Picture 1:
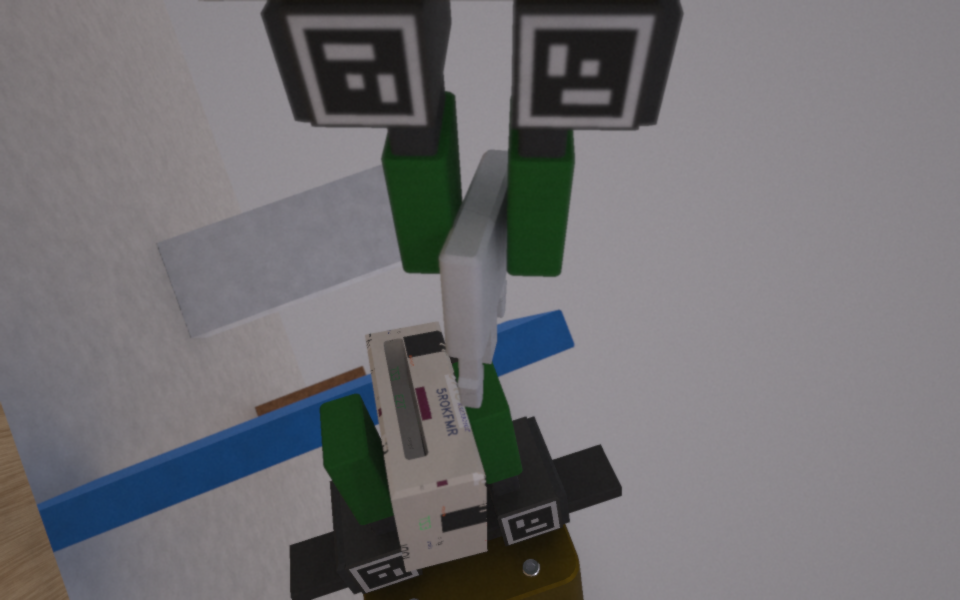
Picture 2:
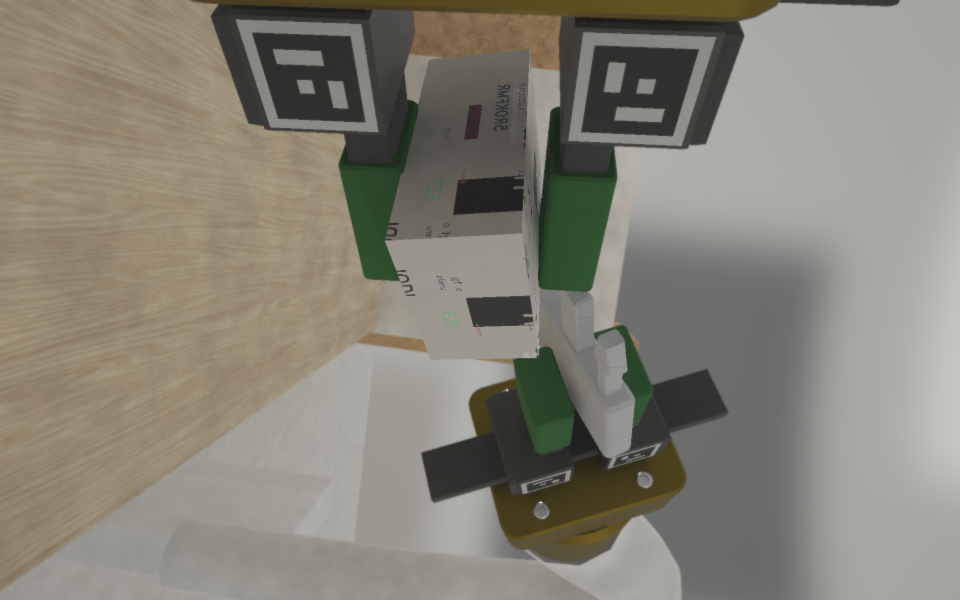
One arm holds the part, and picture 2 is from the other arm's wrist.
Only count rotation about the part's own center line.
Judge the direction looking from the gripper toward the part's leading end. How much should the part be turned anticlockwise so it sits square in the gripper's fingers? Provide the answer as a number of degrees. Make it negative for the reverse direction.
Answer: 8
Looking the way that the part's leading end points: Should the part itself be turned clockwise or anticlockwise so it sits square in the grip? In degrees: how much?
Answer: 8° anticlockwise
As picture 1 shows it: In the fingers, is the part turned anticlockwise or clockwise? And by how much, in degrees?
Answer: 8° clockwise
